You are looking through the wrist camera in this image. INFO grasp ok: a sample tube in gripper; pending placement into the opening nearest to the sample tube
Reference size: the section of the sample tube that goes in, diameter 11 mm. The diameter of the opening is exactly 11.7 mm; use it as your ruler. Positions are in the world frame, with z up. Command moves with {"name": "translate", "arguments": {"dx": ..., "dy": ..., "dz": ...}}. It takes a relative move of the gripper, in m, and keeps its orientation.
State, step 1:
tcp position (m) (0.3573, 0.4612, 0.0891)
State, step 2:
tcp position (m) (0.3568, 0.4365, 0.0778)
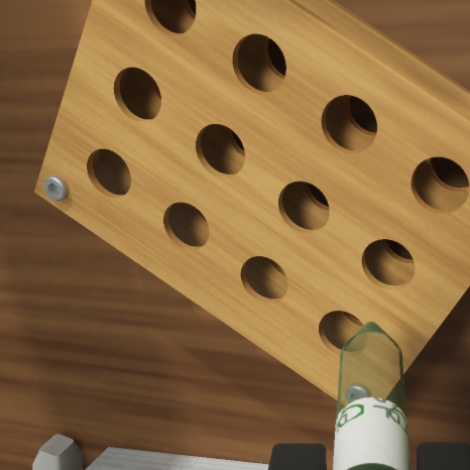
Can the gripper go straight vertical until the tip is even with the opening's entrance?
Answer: {"name": "translate", "arguments": {"dx": 0.0000, "dy": 0.0000, "dz": -0.0196}}
